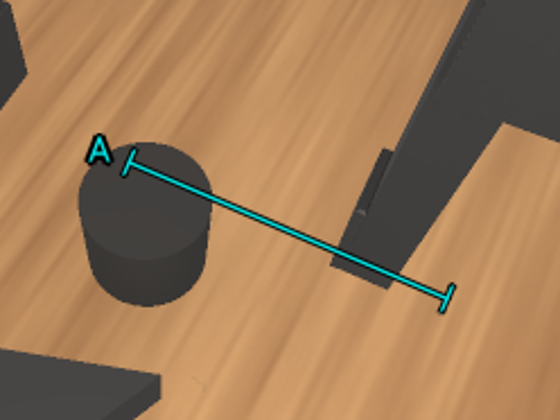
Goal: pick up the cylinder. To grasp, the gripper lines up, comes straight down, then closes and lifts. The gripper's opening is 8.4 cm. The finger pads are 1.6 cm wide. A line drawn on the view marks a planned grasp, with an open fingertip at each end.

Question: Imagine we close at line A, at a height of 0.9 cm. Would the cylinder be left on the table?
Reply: Yes
